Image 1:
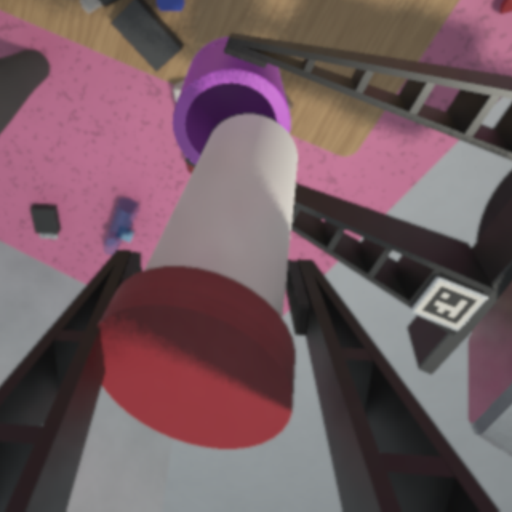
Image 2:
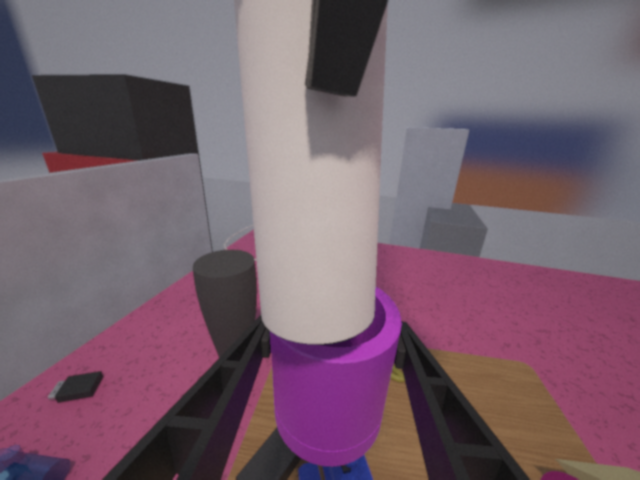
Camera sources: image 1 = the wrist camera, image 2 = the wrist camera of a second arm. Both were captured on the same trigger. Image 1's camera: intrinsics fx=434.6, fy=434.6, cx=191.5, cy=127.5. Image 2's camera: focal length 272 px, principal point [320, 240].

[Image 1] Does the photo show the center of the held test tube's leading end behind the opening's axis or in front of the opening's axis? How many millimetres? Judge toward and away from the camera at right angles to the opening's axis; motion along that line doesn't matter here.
behind, 6.8 mm
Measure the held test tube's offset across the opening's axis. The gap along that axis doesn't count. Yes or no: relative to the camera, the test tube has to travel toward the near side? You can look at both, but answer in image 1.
Yes
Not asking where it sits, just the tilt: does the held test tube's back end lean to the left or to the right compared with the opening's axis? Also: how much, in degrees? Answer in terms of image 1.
left, 9.0°
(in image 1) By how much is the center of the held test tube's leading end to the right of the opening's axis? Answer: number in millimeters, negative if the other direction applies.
+6.4
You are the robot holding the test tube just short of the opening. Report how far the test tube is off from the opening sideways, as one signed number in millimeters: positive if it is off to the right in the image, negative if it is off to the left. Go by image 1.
+6.4 mm
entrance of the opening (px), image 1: [230, 126]
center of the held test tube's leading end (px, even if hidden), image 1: [251, 154]
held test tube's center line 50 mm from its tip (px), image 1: [217, 272]
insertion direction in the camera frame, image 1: [0.10, -0.42, 0.90]
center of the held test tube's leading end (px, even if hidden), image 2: [318, 311]
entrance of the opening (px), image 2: [334, 308]
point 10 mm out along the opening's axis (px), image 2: [337, 278]
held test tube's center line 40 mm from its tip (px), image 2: [314, 137]
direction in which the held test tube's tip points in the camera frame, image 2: [0.02, 0.96, 0.28]
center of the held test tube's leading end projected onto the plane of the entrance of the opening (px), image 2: [317, 328]
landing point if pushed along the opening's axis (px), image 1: [251, 145]
